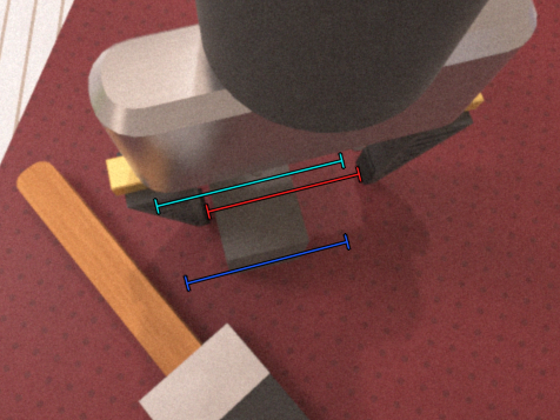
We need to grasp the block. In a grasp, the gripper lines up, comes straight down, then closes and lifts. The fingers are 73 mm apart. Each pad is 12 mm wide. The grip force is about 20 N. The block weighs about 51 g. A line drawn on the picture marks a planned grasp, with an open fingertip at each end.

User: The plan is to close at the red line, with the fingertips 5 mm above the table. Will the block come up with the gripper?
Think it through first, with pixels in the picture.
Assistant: Open fingertips: (207, 211) and (358, 174)
Way in: clear.
The fingers overlap it by 28 mm from their tips.
Width at the pads: 32 mm
Once gripped, the pads press on it head-on.
Weight: about 51 g
Center of mass: (251, 201), 4 mm horizontally from the middle of where it's gripped
The pads can hold that.
Answer: Yes
